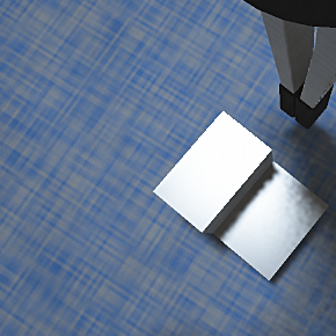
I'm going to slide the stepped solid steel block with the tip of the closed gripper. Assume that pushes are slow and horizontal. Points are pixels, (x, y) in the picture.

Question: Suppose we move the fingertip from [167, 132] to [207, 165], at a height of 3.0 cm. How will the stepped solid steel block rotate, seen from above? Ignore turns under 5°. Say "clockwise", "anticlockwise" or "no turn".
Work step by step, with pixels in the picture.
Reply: In the picture, it goes mostly right.
The center of mass is at [237, 191]. Projected to the push's height, it's at [233, 187].
The push's line passes through the center of mass.
Pushing right, through the center of mass, slides it with almost no turn.
Answer: no turn
